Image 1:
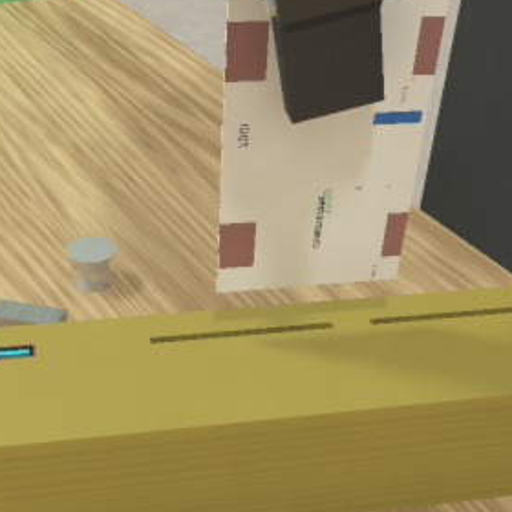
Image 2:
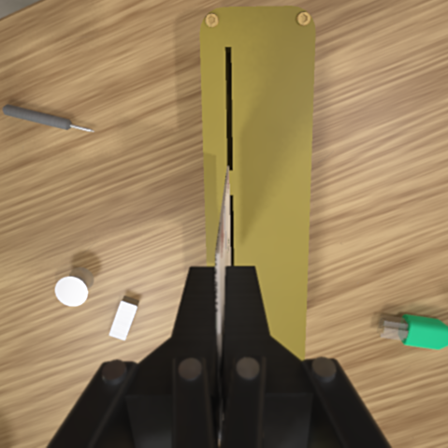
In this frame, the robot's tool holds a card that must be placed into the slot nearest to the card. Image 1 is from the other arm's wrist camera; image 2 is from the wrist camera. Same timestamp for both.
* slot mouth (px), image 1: [243, 332]
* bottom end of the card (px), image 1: [307, 285]
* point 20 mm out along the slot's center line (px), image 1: [246, 277]
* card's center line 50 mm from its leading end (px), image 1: [325, 125]
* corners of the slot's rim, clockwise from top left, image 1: [149, 337], [331, 322], [334, 327], [150, 343]
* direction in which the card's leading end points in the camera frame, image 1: [-0.04, 0.75, 0.66]
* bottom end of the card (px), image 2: [228, 225]
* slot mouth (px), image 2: [231, 249]
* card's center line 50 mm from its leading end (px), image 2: [225, 283]
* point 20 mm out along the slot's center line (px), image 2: [230, 268]
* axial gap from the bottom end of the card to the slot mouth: 0.0153 m
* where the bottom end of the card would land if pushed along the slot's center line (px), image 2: [229, 213]
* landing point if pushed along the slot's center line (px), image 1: [302, 326]
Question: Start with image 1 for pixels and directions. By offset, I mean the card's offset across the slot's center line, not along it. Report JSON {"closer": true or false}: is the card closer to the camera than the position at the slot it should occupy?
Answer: {"closer": false}
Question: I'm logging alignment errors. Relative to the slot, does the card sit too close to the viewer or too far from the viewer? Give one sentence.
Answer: It sits too far from the viewer.
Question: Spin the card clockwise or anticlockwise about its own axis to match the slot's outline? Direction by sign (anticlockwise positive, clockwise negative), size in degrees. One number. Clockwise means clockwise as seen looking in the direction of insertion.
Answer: 0
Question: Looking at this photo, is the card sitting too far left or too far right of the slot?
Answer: It's sitting too far right.
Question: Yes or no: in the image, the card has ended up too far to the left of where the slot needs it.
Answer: No
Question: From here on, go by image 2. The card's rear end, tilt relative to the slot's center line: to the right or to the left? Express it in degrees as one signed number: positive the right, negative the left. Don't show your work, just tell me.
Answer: 0
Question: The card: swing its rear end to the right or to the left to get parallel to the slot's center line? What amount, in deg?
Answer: 0°
